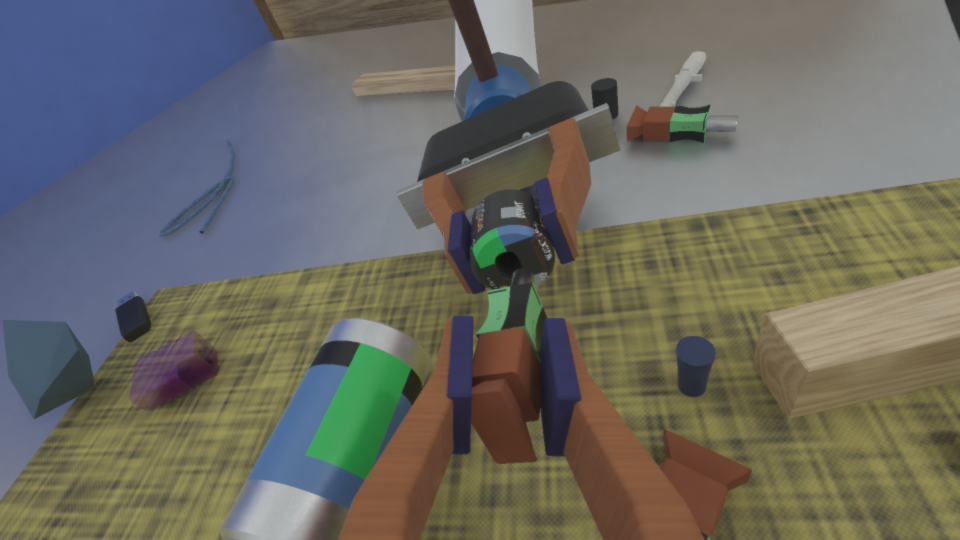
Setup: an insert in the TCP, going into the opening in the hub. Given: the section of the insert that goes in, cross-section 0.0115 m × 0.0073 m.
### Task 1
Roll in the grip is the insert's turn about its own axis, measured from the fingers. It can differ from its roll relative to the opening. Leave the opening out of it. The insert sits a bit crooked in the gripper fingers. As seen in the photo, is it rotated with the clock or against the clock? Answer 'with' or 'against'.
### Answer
against
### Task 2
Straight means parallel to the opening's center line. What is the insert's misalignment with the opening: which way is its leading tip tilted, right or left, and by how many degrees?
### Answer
Right, 10 degrees
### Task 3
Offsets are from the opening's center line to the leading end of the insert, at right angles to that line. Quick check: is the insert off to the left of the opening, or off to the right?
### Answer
It's off to the right.
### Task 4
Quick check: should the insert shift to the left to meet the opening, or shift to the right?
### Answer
It should shift to the left.
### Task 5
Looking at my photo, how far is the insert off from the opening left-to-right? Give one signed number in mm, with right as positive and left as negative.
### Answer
+5 mm
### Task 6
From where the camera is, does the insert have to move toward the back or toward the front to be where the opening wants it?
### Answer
back
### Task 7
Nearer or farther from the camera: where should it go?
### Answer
farther
